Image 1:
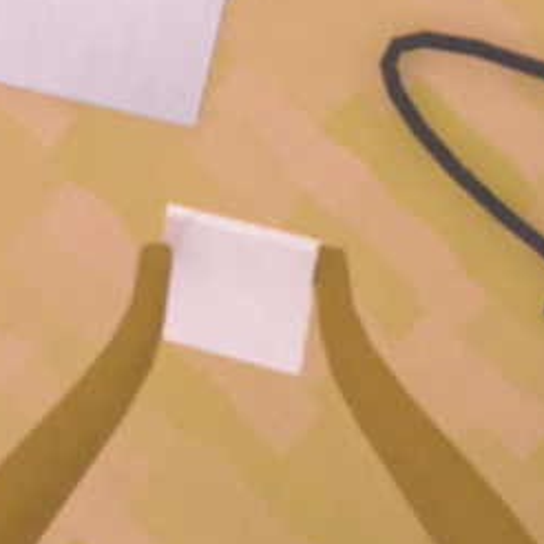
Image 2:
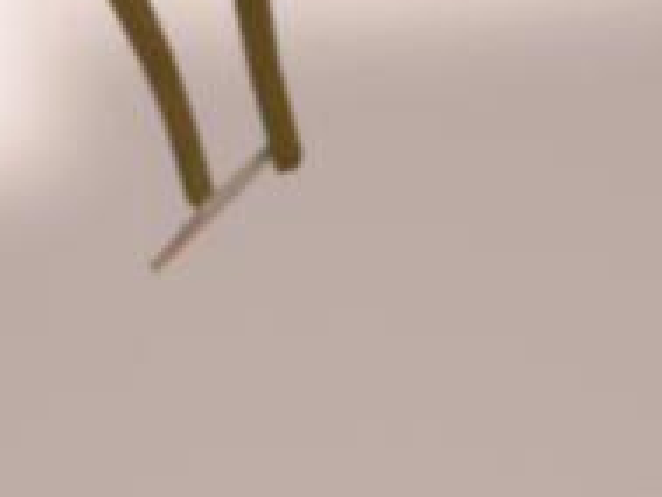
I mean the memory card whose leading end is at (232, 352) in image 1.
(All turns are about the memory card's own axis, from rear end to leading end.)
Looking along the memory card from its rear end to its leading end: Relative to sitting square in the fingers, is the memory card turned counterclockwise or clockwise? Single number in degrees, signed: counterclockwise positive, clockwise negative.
-15
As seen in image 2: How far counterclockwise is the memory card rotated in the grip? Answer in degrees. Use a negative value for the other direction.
15
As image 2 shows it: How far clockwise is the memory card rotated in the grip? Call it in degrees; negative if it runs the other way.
-15
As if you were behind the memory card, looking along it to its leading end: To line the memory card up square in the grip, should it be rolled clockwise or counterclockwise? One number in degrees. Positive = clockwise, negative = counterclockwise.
-15
